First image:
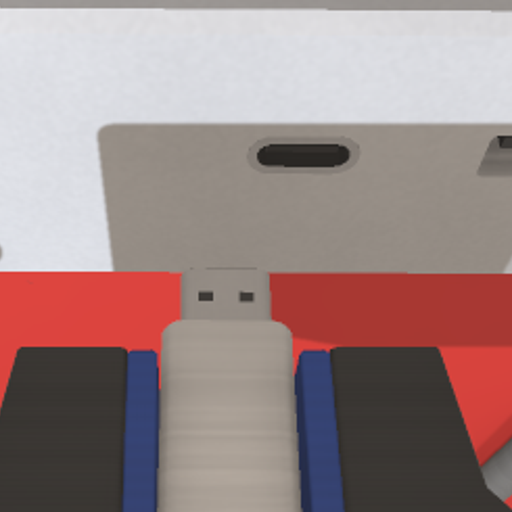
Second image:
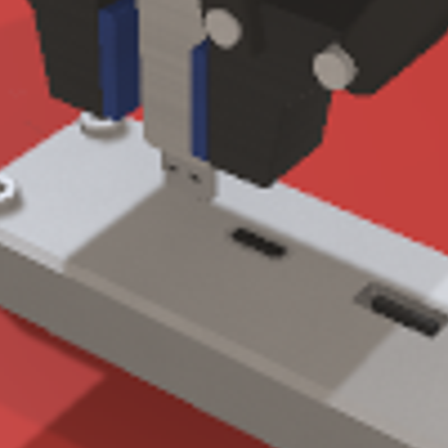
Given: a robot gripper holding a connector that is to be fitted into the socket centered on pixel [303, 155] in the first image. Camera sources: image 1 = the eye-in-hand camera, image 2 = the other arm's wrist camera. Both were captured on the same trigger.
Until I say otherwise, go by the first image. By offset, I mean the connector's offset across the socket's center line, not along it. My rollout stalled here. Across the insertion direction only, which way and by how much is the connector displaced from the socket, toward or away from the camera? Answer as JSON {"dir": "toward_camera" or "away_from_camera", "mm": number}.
{"dir": "away_from_camera", "mm": 4.7}

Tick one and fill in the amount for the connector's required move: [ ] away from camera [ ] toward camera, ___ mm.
Toward camera, 4.7 mm

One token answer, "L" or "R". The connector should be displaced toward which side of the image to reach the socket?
R
